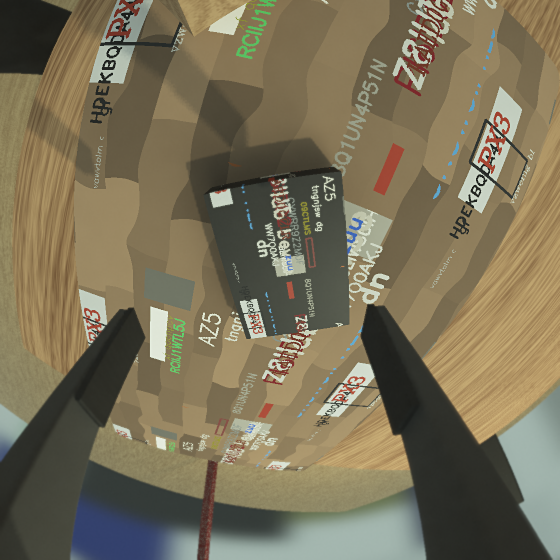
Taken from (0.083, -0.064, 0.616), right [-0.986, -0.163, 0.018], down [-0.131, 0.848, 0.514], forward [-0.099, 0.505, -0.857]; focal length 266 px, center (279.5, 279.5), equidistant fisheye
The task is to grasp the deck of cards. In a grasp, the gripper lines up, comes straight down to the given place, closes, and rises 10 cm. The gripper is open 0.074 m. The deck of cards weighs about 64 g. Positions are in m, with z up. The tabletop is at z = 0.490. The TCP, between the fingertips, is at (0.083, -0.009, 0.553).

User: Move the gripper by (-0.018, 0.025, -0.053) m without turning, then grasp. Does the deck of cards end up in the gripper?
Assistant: Yes.

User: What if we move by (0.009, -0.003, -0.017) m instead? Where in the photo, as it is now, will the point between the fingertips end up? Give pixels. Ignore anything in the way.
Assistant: (227, 284)

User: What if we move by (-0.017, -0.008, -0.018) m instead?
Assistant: (301, 280)

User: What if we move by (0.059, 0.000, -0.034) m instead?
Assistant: (124, 253)

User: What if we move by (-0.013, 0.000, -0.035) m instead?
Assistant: (283, 273)

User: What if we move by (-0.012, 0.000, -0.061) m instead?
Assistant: (281, 248)

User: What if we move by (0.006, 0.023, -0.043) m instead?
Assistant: (237, 301)

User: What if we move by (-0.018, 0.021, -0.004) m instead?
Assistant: (289, 363)

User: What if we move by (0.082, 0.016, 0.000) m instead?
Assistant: (52, 318)
